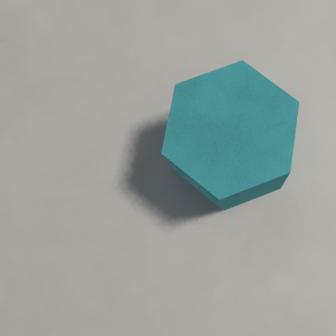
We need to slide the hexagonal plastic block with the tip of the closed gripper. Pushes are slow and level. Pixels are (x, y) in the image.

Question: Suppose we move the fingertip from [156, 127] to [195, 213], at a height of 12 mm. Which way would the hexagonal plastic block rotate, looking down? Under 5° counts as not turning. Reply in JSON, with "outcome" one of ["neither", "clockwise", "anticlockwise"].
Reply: {"outcome": "anticlockwise"}
